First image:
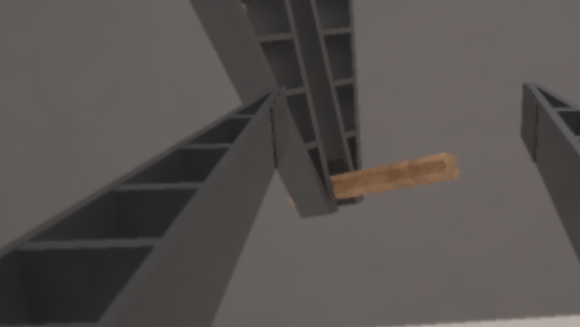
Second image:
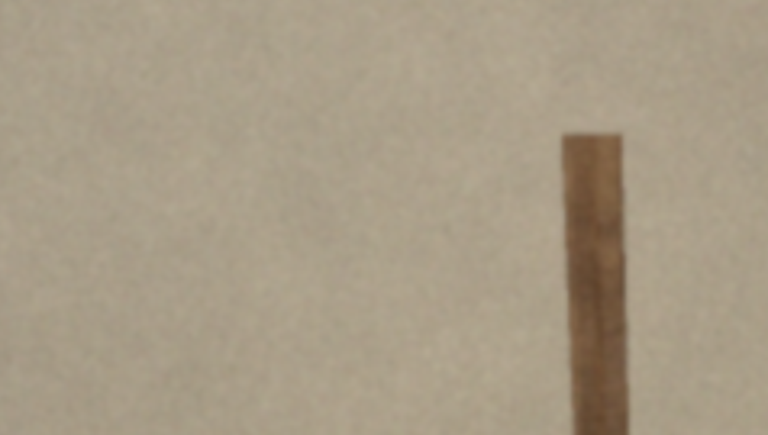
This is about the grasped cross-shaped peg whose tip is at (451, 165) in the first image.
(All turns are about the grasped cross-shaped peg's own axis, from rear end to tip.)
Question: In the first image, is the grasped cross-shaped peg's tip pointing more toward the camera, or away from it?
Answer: Toward
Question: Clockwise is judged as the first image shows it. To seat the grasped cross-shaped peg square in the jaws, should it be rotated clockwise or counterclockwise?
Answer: Clockwise
